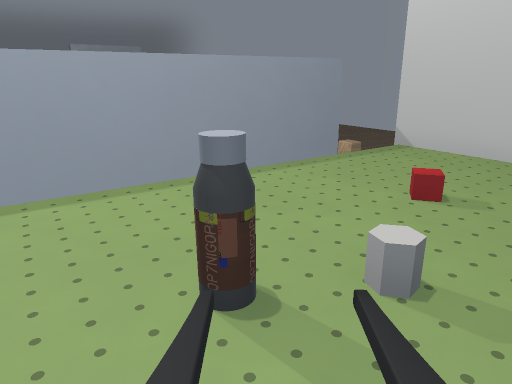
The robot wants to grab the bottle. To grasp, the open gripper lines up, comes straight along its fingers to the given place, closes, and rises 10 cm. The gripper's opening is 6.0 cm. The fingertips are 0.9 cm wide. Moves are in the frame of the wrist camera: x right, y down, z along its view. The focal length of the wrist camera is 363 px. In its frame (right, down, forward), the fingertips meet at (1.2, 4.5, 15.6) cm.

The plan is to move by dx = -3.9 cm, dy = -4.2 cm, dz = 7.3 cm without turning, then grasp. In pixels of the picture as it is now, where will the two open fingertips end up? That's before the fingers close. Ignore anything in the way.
(166, 197) and (261, 197)

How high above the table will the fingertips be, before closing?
6.8 cm

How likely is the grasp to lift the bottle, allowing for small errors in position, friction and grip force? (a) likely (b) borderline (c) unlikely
a
